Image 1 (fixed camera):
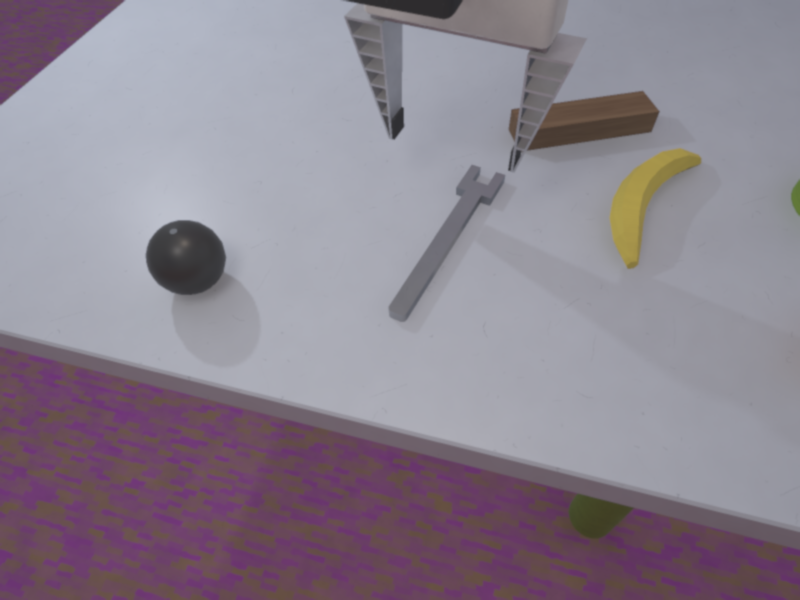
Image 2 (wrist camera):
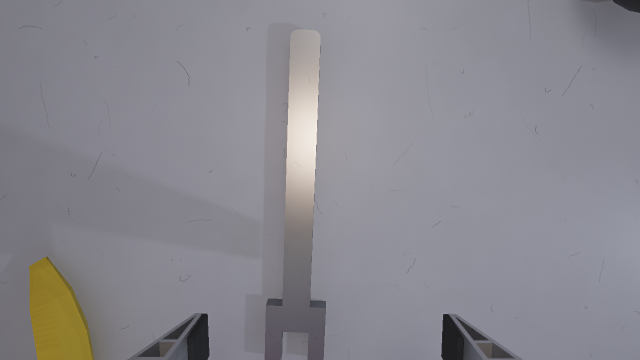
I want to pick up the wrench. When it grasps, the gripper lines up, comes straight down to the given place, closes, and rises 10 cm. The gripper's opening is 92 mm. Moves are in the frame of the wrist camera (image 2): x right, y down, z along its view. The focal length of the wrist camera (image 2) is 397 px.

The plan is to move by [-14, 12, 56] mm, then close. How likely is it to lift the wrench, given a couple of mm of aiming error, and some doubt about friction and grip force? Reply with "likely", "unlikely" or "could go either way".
likely

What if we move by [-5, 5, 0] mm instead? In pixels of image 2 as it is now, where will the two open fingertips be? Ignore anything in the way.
[195, 346] and [427, 346]

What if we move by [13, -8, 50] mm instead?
[261, 281] and [437, 281]

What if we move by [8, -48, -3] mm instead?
[228, 214] and [466, 214]

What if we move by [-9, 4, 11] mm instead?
[194, 333] and [412, 334]

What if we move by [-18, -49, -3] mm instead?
[160, 211] and [398, 211]

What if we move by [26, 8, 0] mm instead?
[273, 355] and [506, 356]
